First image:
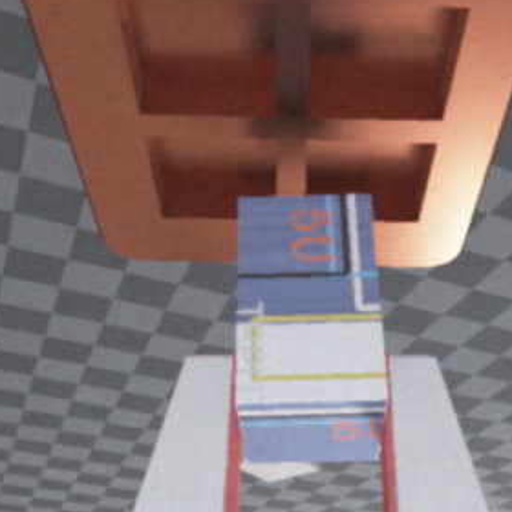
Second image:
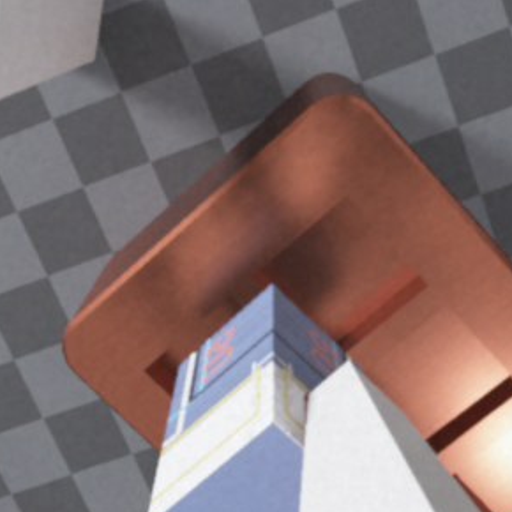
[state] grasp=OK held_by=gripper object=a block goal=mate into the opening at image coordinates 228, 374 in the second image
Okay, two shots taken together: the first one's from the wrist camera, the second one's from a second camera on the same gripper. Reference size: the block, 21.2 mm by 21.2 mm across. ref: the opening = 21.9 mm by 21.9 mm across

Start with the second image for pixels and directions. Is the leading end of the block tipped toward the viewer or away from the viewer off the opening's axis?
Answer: Toward
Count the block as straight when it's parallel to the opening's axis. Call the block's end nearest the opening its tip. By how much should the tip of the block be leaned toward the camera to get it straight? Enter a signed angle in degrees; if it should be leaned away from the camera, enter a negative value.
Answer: -3.5°
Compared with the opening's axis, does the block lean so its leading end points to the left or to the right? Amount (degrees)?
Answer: Left, 1.0 degrees
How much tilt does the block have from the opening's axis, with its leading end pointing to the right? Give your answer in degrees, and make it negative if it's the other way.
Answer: -1.0
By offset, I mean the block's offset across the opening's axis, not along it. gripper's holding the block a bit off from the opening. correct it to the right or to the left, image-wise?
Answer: to the left
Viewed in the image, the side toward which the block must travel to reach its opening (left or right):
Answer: Left
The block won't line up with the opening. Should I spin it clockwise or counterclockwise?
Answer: Spin it 1.6° clockwise.
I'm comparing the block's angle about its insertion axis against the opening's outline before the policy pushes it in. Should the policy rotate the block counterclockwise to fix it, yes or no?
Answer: No.
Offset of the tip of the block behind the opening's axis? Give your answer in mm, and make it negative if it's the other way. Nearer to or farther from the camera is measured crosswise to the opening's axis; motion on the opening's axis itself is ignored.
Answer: -8.1
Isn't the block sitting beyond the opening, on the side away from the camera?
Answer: No
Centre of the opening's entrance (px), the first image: (366, 184)
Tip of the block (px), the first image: (305, 237)
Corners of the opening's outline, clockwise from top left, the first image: (306, 140), (438, 143), (419, 223), (303, 220)
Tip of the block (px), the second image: (270, 366)
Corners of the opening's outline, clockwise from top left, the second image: (143, 370), (231, 294), (313, 378), (225, 450)
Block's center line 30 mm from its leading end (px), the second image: (270, 486)
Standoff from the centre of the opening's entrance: 11.5 mm
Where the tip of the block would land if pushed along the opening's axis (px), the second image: (271, 336)
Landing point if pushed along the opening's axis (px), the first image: (305, 184)
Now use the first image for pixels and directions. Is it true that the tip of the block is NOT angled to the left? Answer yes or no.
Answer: no
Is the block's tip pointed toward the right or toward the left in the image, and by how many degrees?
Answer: Toward the left, 2.1°
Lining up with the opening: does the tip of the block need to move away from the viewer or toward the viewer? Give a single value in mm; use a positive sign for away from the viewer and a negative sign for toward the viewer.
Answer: 0.5
